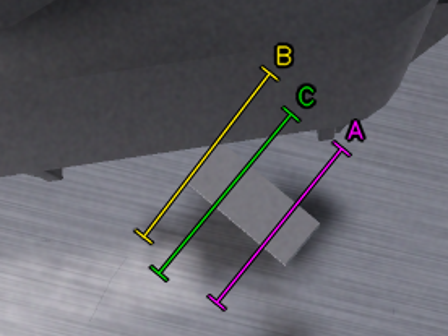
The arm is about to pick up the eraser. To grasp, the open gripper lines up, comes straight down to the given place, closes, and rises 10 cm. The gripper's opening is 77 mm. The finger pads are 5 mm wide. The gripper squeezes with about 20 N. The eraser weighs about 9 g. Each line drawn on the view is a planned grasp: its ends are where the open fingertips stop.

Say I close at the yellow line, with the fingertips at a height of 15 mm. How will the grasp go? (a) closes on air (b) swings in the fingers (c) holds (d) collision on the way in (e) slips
a
